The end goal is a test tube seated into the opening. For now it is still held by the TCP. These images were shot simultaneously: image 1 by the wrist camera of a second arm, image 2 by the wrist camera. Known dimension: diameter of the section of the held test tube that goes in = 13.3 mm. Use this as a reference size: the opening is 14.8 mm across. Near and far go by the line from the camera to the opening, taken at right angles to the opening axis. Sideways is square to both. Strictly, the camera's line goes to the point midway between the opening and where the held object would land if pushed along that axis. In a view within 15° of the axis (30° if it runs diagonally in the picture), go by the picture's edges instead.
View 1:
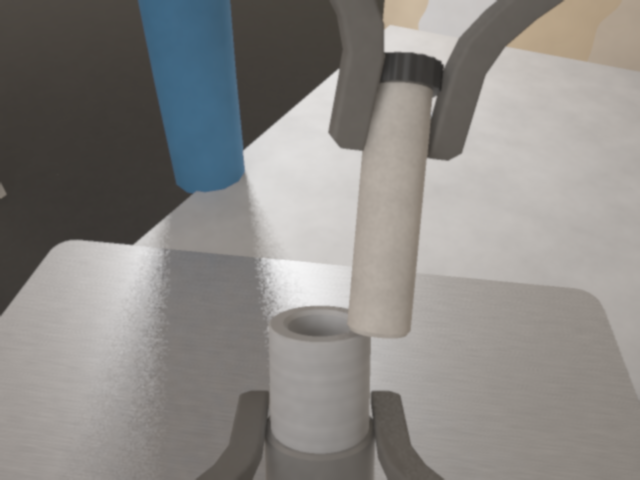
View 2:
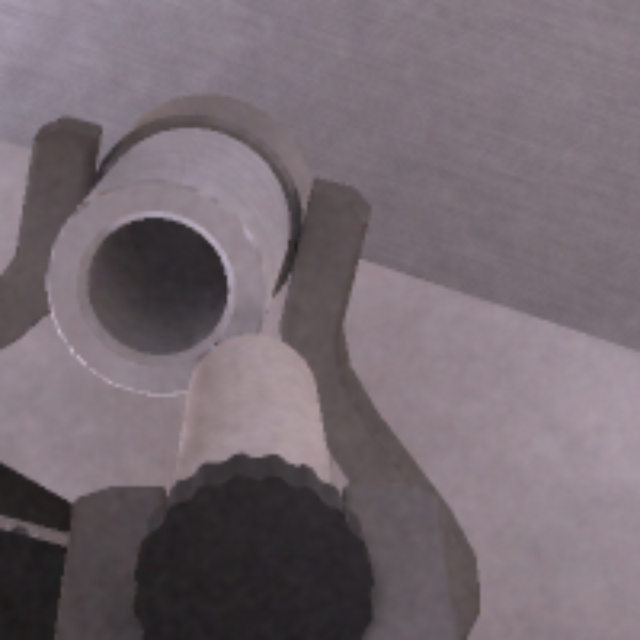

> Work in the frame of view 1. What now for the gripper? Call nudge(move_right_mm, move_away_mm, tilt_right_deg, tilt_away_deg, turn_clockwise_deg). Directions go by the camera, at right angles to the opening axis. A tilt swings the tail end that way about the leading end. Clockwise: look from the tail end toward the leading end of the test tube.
nudge(-12.7, 7.5, -4, -9, 0)

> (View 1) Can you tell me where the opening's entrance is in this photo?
(320, 321)

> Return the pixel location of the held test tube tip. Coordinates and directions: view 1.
(378, 331)

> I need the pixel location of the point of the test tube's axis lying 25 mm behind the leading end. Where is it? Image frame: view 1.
(389, 212)

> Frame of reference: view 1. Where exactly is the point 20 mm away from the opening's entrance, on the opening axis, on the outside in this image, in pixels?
(320, 235)

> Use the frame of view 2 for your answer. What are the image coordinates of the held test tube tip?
(252, 396)

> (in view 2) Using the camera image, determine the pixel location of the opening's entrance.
(155, 289)

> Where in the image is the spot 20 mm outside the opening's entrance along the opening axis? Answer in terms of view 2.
(118, 357)

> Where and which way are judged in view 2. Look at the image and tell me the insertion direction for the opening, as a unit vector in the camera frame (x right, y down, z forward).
[0.11, -0.15, 0.98]

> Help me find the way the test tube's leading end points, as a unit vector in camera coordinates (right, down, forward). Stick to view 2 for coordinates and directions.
[0.00, -0.02, 1.00]

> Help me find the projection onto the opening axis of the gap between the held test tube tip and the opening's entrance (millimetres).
1.2

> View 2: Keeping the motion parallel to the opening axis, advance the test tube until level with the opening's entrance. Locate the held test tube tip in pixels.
(253, 392)

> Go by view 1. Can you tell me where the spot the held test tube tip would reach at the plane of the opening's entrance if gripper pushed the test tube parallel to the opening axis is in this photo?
(378, 336)

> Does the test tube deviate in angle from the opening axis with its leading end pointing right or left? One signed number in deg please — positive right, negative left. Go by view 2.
-3

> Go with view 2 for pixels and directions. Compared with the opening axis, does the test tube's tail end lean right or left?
Right
